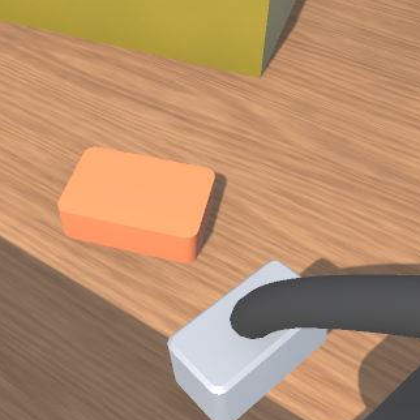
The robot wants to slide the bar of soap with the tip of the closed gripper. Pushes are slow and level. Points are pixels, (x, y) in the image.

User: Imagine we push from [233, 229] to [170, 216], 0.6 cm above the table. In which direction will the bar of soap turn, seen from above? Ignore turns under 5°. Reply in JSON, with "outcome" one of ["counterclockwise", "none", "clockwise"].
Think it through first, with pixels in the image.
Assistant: In the image, it goes mostly left.
The center of mass is at [138, 202]. Projected to the push's height, it's at [139, 209].
The push's line passes through the center of mass.
Pushing left, through the center of mass, slides it with almost no turn.
Answer: {"outcome": "none"}
